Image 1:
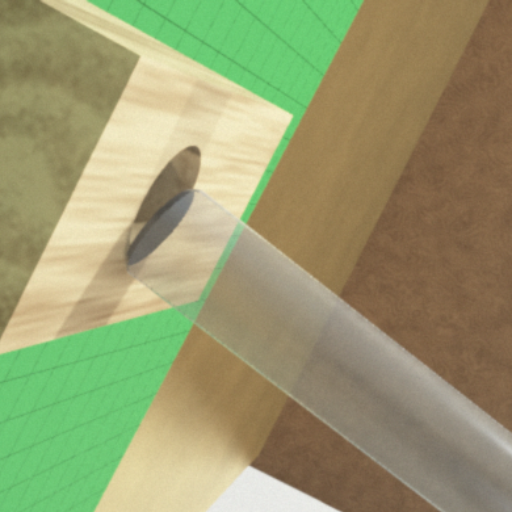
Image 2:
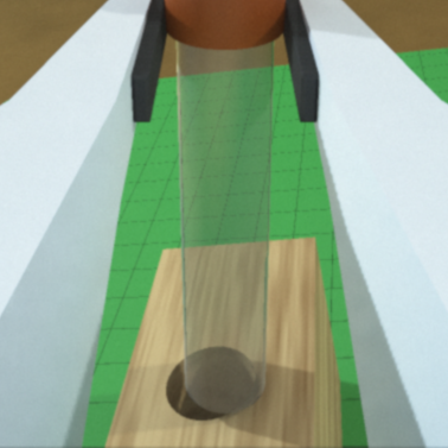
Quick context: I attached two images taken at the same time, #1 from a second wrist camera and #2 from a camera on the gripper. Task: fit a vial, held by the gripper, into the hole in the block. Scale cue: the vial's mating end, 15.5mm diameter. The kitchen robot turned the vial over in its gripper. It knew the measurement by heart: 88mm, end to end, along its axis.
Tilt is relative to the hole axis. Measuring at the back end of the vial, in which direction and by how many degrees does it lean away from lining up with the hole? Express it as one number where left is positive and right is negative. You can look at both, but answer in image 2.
-10°
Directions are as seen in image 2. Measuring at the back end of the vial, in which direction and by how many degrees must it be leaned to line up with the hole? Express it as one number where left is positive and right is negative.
+10°
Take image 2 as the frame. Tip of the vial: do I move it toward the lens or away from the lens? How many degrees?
Toward the lens, 3°
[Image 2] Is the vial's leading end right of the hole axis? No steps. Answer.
Yes
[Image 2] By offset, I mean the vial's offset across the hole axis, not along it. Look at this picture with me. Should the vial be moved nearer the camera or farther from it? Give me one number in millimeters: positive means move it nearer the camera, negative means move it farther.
-3 mm
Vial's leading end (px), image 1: [160, 227]
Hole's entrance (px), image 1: [166, 200]
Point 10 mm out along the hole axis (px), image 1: [230, 235]
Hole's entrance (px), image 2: [210, 381]
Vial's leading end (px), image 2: [225, 382]
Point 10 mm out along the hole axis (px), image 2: [200, 341]
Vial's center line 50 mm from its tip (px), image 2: [225, 157]
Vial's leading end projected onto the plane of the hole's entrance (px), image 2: [226, 388]
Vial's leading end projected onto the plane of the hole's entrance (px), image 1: [151, 222]
